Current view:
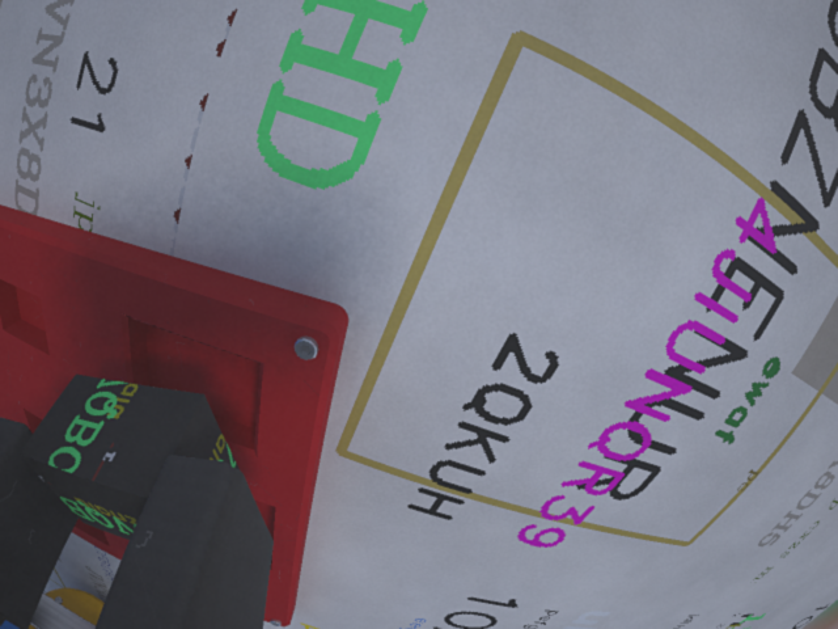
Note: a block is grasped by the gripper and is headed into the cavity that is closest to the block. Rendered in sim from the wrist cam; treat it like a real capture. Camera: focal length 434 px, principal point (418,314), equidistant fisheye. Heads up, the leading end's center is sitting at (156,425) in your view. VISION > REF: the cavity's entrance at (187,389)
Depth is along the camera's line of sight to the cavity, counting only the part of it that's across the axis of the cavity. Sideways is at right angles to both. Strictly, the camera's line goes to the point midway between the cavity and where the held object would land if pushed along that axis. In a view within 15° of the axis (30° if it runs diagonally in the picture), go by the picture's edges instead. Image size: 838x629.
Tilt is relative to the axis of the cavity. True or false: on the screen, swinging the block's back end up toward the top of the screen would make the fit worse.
False
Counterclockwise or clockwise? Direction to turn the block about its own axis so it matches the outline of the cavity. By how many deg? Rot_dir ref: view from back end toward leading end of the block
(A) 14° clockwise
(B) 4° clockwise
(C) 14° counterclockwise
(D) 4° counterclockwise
A
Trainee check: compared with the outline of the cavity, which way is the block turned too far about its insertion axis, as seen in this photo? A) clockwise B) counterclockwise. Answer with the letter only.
B
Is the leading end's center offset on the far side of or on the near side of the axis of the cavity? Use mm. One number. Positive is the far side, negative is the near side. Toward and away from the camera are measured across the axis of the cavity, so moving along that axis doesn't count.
0
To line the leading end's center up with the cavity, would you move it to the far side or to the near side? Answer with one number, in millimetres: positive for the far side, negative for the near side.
0
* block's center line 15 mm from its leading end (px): (124,485)
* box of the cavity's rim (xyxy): [125, 319, 258, 453]
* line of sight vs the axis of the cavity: 48°
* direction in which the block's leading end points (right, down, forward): [0.06, -0.59, 0.81]
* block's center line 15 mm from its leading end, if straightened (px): (116,474)
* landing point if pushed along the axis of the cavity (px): (186,389)
